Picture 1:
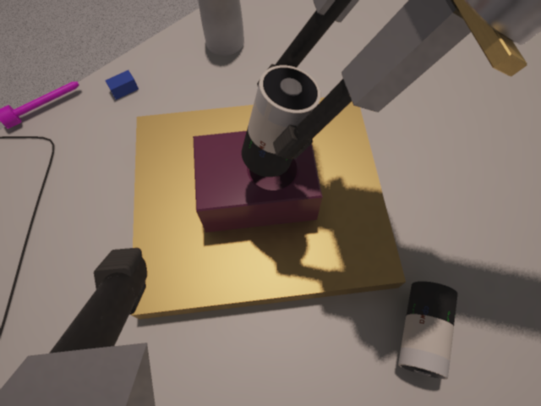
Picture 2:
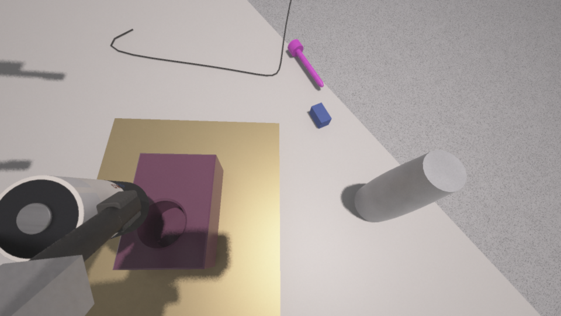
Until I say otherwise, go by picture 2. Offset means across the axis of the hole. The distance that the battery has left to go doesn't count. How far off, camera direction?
12.2 mm too far from the camera.

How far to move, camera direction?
12.2 mm toward the camera.

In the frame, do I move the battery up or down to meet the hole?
down

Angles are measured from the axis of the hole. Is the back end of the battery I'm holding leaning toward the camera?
Yes.

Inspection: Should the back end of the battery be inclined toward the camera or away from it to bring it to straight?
The back end should be inclined 7° away from the camera.

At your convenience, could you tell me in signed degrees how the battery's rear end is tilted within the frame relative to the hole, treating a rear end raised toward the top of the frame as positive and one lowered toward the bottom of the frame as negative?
-12°

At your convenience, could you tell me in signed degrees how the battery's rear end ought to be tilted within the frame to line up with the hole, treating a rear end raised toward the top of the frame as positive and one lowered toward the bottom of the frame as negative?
+12°
